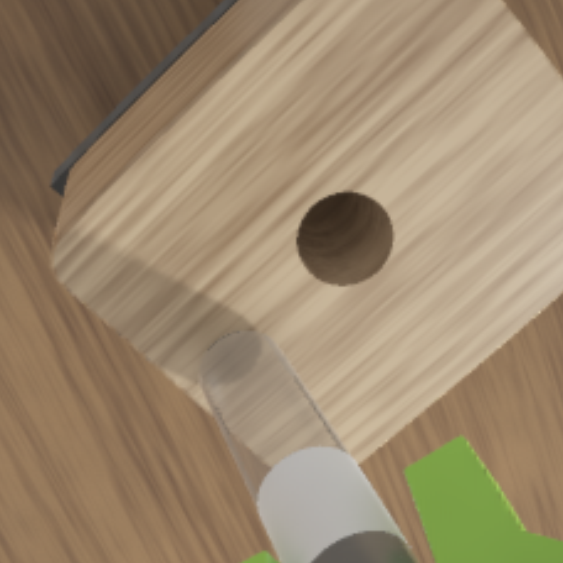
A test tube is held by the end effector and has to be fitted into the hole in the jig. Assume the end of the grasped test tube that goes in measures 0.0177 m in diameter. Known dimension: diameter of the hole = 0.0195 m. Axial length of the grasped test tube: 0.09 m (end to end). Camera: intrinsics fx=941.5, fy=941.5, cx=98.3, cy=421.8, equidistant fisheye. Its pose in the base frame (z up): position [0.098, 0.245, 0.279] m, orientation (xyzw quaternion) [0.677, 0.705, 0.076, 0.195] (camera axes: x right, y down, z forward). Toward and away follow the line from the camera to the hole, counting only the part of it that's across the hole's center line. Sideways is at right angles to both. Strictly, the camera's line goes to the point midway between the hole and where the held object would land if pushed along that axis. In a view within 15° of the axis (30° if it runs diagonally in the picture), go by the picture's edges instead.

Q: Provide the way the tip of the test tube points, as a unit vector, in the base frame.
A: [-0.14, -0.29, -0.95]

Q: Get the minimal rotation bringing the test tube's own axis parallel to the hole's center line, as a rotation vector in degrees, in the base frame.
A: [9, 0, -1]

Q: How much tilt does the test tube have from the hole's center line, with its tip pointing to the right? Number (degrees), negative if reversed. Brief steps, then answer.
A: Tip at (240, 368)
50 mm back along its center line: (321, 514)
If it were straight, that would be at (272, 515)
The difference has a component of 45.3 px to the right
At about 6.43 px/mm, that's 45.3 / 6.43 = 7.0 mm
Its back end leans asin(7.0 / 50) = 8° that way, so its tip points to the left
Answer: -8

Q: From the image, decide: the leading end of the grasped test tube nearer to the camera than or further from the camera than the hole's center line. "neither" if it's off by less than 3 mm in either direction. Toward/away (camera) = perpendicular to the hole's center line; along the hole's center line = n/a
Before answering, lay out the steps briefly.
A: Tip at (240, 368), hole at (345, 239)
Gap along the axis ≈ 4.6 mm
Pushed straight in, it lands at (238, 358)
Its miss has a component of 71.1 px further from the camera
Scale that way ≈ 4.6 px/mm
Offset = 71.1 / 4.6 = 15.5 mm
Answer: further

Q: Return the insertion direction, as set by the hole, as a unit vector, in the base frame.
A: [-0.13, -0.14, -0.98]

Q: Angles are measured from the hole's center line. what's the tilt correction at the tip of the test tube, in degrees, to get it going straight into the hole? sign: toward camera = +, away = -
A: -4°

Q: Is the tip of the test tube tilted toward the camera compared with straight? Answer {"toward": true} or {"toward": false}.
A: {"toward": true}

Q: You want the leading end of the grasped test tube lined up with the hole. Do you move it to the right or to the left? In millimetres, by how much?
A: right, 28.9 mm

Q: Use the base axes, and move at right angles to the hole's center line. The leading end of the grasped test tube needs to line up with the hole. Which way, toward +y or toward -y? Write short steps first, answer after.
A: Move to the right ≈ 28.9 mm, along [-0.42, 0.90, -0.07]
Move further from the camera ≈ -15.5 mm, along [0.90, 0.40, -0.18]
y: 28.9 × 0.9 + -15.5 × 0.4 = 19.8 mm
Answer: +y

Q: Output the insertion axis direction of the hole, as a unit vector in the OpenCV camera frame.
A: [0.03, -0.50, 0.87]

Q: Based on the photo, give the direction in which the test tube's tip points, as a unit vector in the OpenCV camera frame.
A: [-0.13, -0.50, 0.86]
